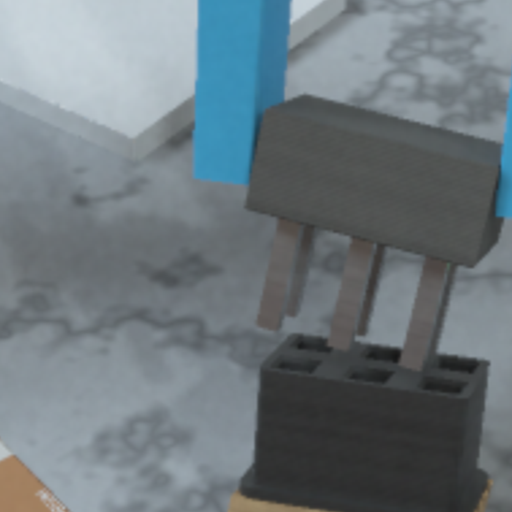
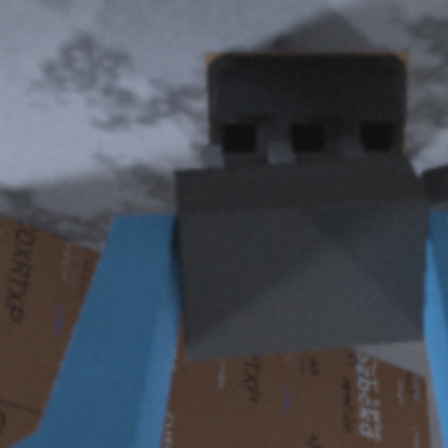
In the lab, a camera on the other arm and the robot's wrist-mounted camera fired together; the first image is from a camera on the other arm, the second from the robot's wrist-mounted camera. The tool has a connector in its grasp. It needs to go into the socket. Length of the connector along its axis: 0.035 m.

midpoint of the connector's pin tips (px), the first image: [347, 338]
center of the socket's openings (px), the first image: [376, 364]
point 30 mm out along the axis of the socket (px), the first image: [393, 181]
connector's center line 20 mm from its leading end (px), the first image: [375, 218]
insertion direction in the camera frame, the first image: [-0.06, 0.91, 0.41]
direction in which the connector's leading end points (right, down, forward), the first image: [-0.20, 0.91, 0.37]
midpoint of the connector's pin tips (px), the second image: [279, 181]
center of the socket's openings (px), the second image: [308, 169]
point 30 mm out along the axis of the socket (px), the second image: [310, 263]
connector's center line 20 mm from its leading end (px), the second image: [294, 235]
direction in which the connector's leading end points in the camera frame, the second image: [-0.15, -0.38, 0.91]
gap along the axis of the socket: 3.7 mm
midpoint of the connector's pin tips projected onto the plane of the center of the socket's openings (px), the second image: [280, 170]
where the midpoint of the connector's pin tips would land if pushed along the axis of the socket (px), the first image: [345, 360]
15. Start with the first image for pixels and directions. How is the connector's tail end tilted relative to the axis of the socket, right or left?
right
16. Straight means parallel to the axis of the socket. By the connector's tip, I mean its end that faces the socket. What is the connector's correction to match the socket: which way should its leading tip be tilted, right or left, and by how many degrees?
Right, 8 degrees
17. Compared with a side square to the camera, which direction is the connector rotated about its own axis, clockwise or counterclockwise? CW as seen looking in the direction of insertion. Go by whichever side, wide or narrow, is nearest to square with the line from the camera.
clockwise
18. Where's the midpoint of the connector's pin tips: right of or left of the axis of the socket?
left
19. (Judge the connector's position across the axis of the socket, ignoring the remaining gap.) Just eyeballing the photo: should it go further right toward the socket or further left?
It should go further right.
